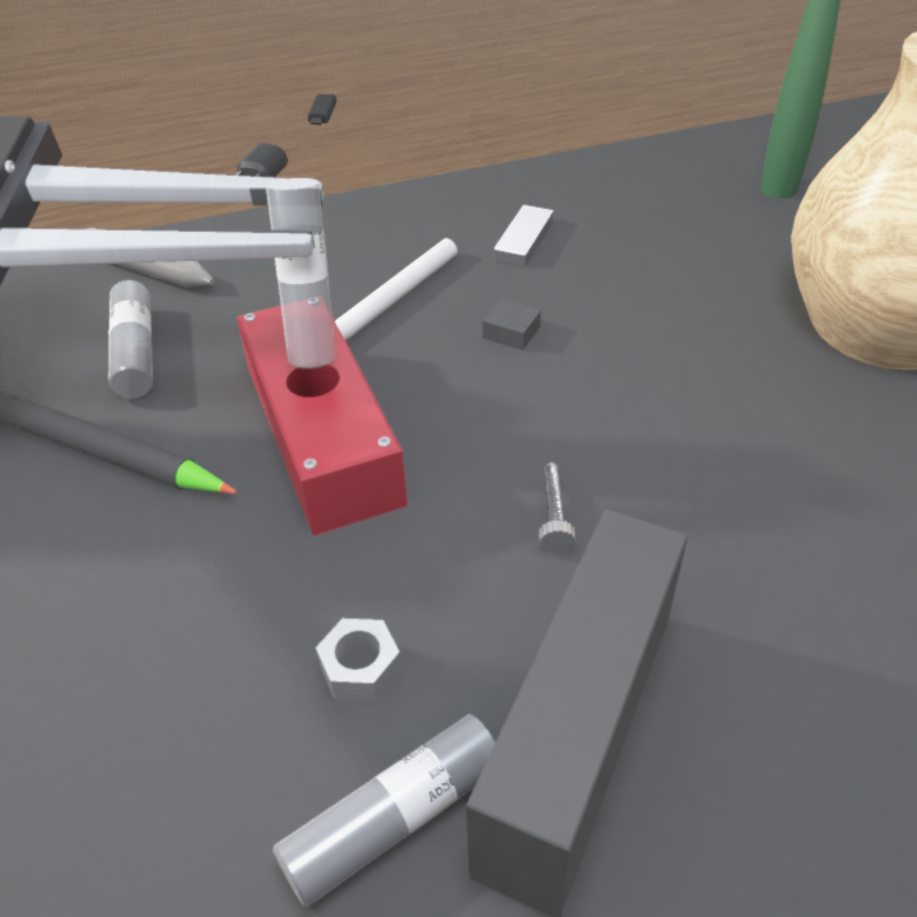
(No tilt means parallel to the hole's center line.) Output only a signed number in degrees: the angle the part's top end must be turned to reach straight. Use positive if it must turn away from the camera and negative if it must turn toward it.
-16

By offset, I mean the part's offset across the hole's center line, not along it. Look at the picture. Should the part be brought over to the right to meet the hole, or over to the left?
left

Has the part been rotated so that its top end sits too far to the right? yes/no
yes
